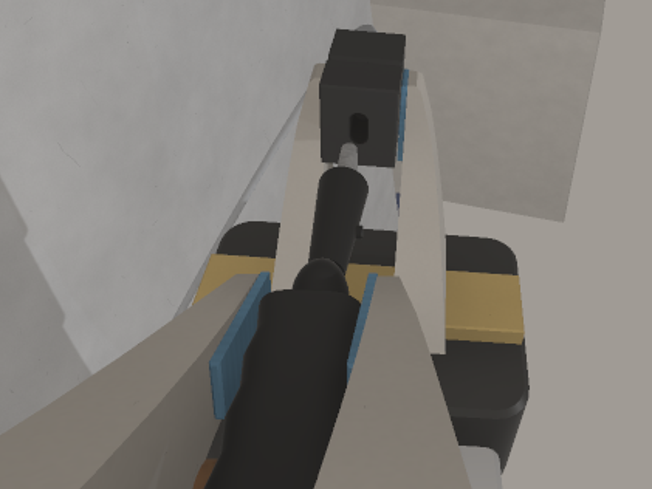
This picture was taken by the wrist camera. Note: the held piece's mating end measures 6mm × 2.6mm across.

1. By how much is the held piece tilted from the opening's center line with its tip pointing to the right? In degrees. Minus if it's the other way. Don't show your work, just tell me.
0
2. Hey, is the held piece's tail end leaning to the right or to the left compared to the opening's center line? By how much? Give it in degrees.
0°
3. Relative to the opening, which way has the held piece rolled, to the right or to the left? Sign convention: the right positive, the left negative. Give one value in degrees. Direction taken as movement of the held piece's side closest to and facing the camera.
-2
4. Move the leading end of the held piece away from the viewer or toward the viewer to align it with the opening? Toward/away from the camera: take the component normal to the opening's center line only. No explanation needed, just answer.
away
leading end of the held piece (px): (349, 156)
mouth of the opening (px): (358, 129)
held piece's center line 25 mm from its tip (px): (327, 267)
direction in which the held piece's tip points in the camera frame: [0.01, -0.59, 0.81]
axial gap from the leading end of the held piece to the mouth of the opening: 11 mm
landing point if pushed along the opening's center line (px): (357, 119)
